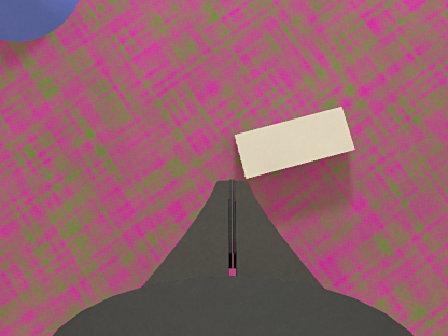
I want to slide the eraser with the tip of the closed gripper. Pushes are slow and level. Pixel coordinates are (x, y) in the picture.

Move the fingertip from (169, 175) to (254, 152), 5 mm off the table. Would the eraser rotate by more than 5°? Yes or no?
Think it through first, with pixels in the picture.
In the picture, it goes mostly right.
The center of mass is at (292, 142).
The push's line passes through the center of mass.
Pushing right, through the center of mass, slides it with almost no turn.
Answer: No
